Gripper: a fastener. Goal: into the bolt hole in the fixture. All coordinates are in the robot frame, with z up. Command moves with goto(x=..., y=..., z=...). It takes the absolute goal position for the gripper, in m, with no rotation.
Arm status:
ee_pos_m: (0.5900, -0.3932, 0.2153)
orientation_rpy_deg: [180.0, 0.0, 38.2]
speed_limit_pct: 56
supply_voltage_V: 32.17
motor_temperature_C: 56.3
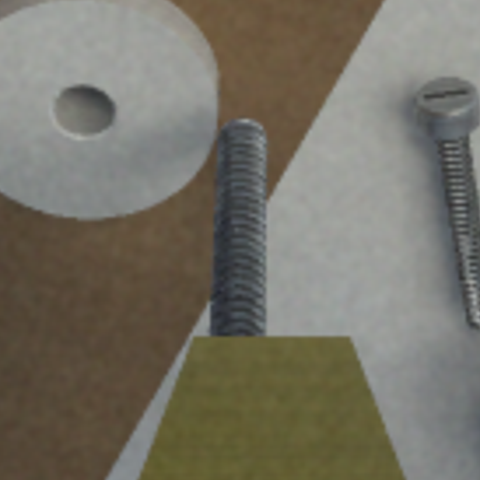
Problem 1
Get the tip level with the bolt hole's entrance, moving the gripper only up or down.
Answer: goto(x=0.5900, y=-0.3932, z=0.2134)
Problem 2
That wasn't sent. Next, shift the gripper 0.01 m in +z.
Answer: goto(x=0.5900, y=-0.3932, z=0.2253)
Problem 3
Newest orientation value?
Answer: [180.0, 0.0, 38.2]
